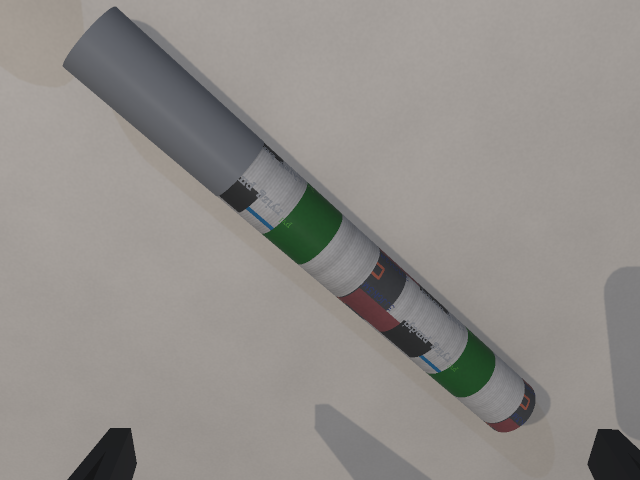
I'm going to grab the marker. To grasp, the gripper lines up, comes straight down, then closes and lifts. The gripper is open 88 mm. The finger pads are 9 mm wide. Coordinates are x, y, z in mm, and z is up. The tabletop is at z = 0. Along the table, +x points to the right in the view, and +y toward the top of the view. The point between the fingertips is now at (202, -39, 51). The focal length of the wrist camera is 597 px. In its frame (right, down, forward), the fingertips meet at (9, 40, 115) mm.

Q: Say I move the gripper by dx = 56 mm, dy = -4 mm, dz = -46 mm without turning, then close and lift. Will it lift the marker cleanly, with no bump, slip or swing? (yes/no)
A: no
